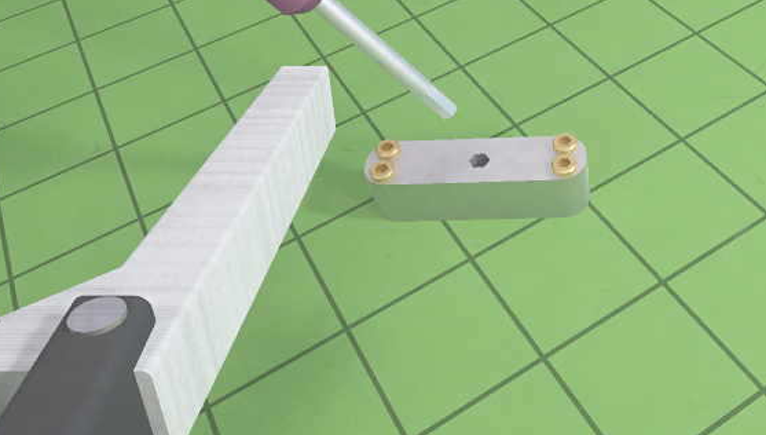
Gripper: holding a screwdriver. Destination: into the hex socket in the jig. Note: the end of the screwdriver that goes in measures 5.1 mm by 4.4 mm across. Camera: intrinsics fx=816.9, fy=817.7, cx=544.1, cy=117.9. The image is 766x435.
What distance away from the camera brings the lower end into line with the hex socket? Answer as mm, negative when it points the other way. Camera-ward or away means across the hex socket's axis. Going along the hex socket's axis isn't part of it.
-7.8
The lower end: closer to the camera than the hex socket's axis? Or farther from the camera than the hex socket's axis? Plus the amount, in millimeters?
Farther, 7.8 mm
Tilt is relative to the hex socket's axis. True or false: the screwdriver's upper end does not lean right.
true
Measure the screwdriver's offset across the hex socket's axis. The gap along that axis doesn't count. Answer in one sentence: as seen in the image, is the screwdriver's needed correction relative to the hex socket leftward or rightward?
Its needed correction is rightward.
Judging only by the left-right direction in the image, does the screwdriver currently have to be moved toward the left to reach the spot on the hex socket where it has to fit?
No
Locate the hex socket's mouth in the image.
[479, 160]
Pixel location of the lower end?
[450, 112]
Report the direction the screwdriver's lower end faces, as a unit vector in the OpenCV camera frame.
[0.60, 0.57, 0.56]
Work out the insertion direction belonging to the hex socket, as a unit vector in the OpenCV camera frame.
[0.10, 0.72, 0.69]
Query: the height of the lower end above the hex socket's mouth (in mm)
11.5 mm
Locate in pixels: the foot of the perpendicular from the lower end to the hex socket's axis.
[472, 128]
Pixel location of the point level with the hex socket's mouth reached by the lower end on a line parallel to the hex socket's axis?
[458, 144]
